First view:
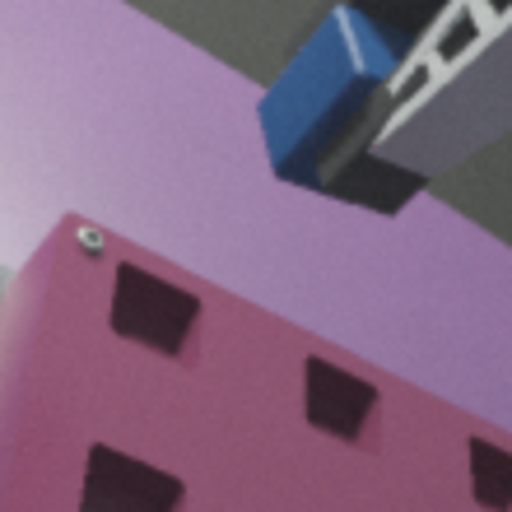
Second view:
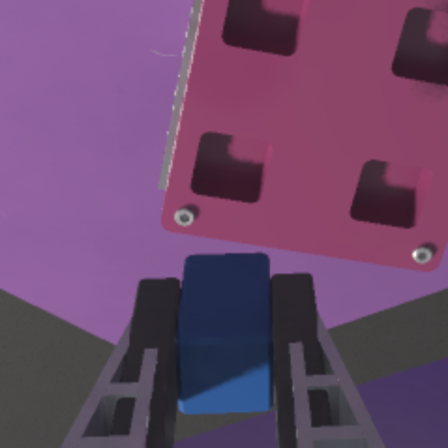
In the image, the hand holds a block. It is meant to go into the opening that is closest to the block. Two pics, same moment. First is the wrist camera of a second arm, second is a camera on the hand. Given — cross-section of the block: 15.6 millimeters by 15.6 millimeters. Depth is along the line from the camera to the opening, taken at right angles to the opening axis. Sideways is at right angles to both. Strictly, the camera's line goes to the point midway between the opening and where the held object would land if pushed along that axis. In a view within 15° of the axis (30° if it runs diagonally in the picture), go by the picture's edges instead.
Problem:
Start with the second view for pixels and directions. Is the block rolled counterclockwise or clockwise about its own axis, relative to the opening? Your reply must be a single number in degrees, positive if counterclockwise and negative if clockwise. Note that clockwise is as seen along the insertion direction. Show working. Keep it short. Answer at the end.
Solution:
Across its leading end, its midline runs from (190, 286) to (265, 284)
Matched to the opening, that would run from (191, 279) to (264, 291)
So it's rolled about 13° counterclockwise
=> +13
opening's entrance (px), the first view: (157, 314)
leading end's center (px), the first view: (303, 156)
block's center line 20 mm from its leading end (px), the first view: (383, 64)
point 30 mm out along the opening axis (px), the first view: (261, 203)
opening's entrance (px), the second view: (231, 168)
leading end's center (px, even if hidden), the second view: (228, 285)
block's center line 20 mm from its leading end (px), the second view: (225, 369)
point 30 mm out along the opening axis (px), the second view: (229, 248)
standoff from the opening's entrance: 41.1 mm
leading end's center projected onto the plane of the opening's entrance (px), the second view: (231, 168)
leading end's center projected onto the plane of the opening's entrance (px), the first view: (157, 314)
